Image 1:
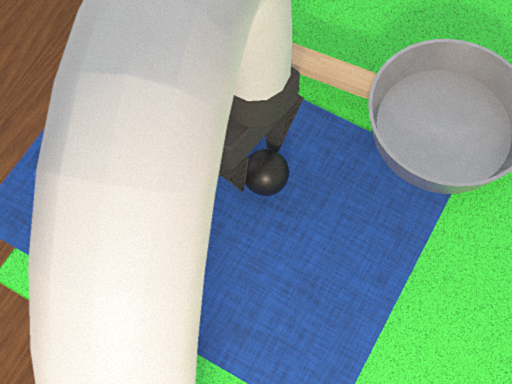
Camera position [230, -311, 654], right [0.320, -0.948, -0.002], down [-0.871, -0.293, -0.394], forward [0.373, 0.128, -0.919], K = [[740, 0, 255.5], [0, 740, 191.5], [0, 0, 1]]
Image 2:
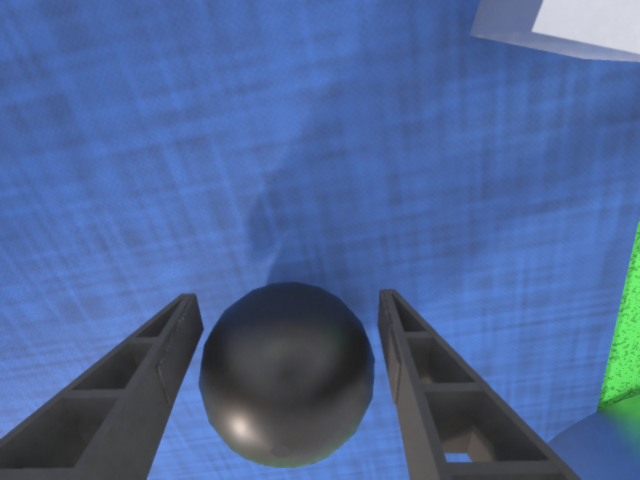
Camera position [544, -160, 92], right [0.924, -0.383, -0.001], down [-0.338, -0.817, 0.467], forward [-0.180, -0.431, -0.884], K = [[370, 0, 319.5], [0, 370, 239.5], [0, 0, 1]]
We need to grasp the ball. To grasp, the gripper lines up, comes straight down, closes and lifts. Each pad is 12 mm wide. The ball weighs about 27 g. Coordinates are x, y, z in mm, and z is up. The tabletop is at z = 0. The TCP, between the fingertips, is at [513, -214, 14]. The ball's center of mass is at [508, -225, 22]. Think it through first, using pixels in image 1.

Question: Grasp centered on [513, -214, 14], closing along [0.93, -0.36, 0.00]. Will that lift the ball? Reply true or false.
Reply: Open fingertips: [239, 185] and [271, 151]
Their height above the table: 14 mm
Way in: clear.
The fingers overlap it by 29 mm from their tips.
Width at the pads: 41 mm
Once gripped, the pads press on it about 20° from head-on.
Weight: about 27 g
Center of mass: [265, 172], 13 mm horizontally from the middle of where it's gripped
The pads can hold that.
Answer: true
